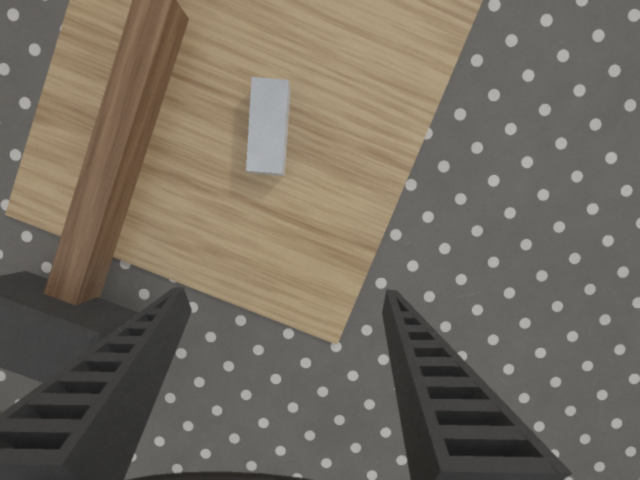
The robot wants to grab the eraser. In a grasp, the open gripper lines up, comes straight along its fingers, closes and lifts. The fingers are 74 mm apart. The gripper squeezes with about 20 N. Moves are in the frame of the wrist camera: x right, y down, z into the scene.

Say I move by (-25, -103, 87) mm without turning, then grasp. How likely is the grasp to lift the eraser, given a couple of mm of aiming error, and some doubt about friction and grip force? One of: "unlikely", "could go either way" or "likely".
likely

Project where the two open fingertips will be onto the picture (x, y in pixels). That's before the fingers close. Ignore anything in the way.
(209, 120) and (318, 121)

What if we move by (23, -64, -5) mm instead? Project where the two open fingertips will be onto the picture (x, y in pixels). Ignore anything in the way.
(245, 125) and (450, 127)
